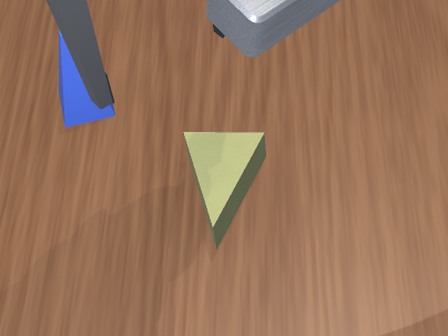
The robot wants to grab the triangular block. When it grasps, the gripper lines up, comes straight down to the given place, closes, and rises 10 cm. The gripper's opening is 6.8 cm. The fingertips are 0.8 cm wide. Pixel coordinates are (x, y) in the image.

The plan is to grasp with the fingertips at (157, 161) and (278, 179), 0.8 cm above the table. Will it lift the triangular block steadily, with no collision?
Yes.
